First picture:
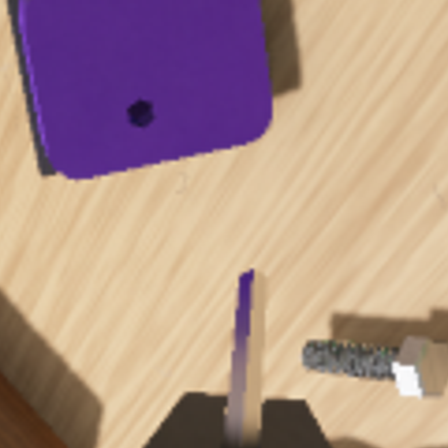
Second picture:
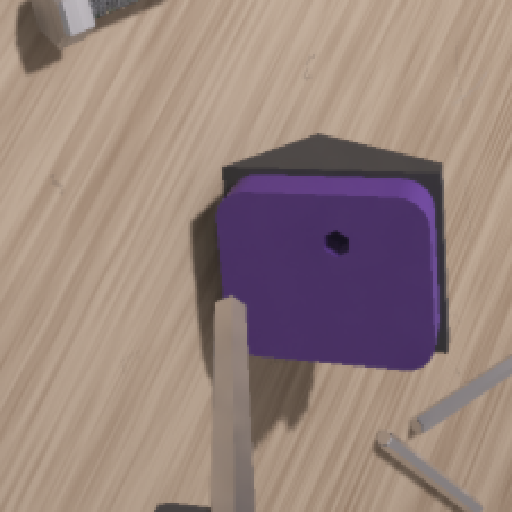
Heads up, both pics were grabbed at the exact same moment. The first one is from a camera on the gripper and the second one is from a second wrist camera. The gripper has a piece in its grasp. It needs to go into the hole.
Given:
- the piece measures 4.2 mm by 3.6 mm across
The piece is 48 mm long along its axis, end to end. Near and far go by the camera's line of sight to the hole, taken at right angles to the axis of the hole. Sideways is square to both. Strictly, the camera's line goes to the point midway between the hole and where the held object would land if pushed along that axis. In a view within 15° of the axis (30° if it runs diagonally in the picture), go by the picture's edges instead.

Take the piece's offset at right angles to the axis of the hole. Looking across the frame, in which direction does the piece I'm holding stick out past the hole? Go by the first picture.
To the right.
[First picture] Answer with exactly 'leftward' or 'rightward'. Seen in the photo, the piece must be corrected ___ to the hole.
leftward
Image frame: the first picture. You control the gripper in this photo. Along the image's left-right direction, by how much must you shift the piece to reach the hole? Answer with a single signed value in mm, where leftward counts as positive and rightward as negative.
+5.8 mm
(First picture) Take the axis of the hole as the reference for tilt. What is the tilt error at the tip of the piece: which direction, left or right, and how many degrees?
Right, 17°
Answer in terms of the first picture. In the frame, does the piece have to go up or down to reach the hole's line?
It has to go up in the frame.
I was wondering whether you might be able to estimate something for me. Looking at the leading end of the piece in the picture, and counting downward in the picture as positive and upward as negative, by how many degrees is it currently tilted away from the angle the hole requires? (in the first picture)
-3°
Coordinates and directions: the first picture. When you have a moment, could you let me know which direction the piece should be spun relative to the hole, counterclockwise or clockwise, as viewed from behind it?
Counterclockwise
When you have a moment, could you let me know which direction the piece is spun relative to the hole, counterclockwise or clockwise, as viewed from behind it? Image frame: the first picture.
Clockwise
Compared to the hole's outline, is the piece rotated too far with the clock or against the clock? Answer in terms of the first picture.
with
